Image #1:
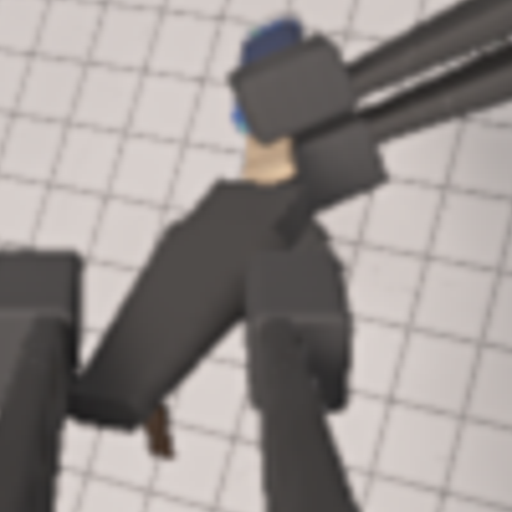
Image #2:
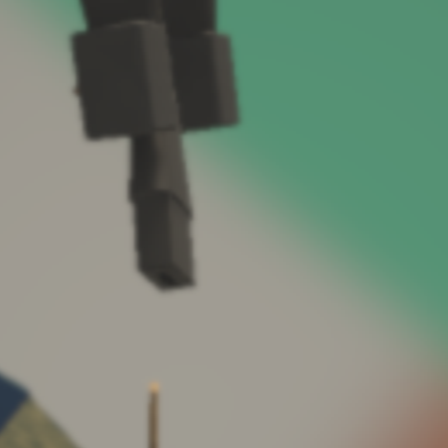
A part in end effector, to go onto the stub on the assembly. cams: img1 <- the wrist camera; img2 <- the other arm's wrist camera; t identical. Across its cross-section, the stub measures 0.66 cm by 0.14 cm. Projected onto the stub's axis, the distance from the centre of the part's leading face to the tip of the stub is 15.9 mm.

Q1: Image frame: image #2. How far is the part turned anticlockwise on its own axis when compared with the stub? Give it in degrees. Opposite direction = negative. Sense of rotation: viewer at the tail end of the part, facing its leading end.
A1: -18.3

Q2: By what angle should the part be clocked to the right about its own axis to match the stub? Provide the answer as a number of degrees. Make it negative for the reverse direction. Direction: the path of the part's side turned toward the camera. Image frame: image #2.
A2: 18.3

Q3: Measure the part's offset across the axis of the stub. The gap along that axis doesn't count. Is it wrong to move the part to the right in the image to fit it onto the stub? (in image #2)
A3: Yes
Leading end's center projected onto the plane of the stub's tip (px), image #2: (165,387)

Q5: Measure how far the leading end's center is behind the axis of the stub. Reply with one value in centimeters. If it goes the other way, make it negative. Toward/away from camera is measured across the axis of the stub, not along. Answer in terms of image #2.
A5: 0.0

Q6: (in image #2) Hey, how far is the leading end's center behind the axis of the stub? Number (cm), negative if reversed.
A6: 0.0

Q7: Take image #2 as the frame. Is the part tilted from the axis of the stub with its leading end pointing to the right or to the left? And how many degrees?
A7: Right, 4.6°

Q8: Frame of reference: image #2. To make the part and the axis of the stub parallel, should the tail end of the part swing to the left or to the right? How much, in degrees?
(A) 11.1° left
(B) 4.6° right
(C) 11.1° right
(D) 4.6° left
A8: B
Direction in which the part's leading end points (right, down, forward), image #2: [0.07, 0.98, -0.19]

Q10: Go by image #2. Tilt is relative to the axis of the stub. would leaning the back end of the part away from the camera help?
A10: no

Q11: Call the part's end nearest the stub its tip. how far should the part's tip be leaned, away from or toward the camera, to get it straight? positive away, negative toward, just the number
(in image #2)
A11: +24.4°
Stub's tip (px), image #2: (153,386)
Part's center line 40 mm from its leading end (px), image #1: (109,402)
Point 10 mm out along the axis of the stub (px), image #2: (154,319)

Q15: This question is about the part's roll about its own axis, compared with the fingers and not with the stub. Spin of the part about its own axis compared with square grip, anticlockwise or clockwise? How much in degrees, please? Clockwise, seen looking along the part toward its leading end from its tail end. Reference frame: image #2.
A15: Anticlockwise, 9.5°
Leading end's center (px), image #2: (167,279)
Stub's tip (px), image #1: (268,178)
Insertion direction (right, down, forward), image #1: [0.06, -0.29, 0.95]
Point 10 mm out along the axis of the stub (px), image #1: (267,201)
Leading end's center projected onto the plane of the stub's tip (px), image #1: (264,164)
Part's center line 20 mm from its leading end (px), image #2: (157,151)
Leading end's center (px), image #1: (263,201)

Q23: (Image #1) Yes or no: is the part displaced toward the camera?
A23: Yes

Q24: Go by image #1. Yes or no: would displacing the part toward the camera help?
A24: No
